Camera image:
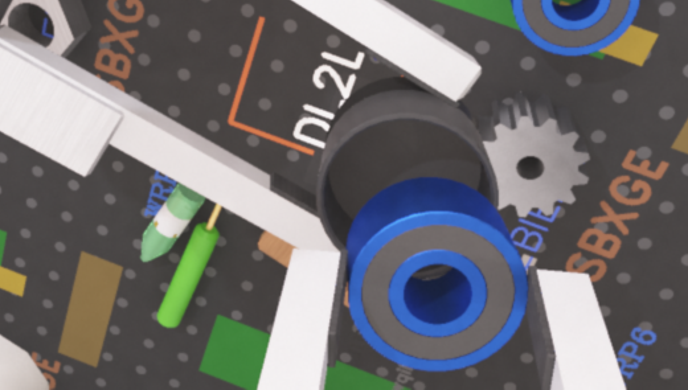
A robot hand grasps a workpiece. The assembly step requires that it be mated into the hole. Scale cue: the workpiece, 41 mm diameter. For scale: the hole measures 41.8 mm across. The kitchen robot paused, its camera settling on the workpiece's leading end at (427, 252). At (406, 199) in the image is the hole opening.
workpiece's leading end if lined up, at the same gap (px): (406, 202)
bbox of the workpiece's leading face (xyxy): [346, 177, 509, 323]
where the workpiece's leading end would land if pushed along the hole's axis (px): (426, 248)
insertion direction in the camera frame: [0.12, -0.27, 0.96]
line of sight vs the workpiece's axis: 28°
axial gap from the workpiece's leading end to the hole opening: 1.7 mm
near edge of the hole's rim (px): (397, 121)
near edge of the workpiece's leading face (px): (419, 177)
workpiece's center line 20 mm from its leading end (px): (437, 293)
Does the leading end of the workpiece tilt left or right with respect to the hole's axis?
left
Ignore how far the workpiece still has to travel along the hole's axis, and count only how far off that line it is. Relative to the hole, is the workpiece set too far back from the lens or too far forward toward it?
Too far back from the lens, 14.0 mm.
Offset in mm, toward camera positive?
-14.0 mm
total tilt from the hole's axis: 3°
